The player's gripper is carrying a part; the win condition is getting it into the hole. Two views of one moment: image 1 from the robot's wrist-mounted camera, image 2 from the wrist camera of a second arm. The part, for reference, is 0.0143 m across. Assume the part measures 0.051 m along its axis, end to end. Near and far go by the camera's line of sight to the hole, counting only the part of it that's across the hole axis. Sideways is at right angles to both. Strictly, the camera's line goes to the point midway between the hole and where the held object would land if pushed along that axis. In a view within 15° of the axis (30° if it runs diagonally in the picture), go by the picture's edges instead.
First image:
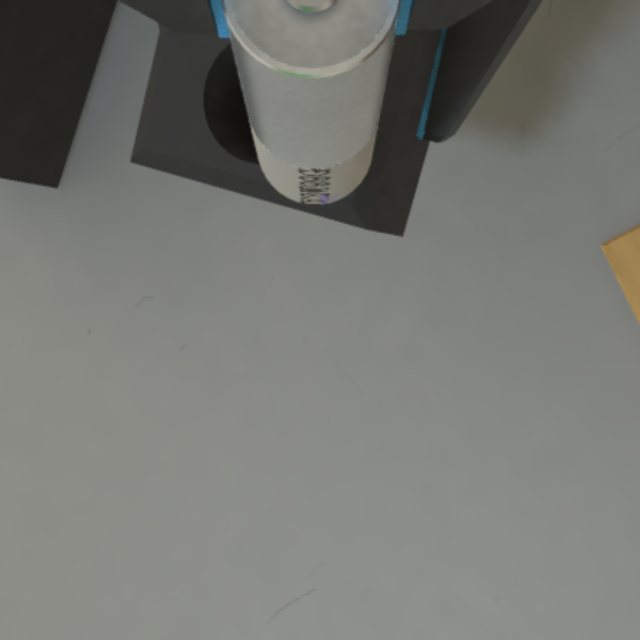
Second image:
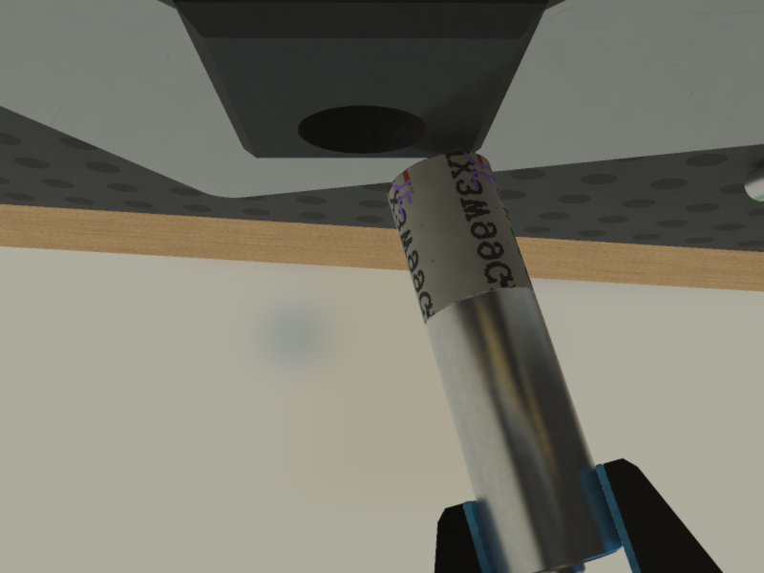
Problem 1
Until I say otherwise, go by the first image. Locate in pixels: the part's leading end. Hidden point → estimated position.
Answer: (315, 147)
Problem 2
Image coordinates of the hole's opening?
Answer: (263, 97)
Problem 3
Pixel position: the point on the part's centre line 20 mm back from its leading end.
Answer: (314, 99)
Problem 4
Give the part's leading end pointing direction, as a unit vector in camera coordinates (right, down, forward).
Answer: [-0.01, -0.01, 1.00]
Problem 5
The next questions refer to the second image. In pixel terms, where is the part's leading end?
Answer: (437, 179)
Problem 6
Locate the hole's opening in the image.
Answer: (362, 131)
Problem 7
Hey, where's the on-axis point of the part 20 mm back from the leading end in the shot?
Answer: (481, 316)
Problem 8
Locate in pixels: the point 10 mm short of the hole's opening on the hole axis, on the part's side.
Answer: (363, 206)
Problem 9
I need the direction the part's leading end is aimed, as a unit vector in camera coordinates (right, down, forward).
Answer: [-0.25, -0.91, 0.34]
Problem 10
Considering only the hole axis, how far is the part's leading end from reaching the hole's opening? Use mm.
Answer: 5.0 mm
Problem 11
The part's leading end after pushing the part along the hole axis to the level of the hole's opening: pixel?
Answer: (437, 143)
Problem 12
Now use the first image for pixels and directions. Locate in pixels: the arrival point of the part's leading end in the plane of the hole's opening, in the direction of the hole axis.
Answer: (326, 152)
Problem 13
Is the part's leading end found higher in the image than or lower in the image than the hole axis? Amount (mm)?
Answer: 2.9 mm lower
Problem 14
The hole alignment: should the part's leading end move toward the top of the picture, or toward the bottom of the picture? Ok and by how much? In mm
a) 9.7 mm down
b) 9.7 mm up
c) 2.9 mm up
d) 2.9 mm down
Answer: c
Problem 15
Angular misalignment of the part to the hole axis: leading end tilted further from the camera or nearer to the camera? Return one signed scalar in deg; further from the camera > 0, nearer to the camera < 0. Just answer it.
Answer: 12
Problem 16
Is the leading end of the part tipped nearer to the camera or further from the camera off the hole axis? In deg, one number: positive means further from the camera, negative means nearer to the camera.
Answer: 12
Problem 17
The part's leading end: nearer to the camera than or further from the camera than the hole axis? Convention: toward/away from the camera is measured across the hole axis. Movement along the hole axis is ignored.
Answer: Nearer
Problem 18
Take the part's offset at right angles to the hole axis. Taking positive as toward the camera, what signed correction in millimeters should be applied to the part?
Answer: -10.6 mm
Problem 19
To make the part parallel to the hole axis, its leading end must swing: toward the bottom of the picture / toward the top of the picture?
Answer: Up
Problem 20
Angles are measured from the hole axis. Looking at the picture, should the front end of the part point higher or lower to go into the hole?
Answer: higher
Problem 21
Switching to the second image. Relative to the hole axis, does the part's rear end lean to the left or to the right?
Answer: Right
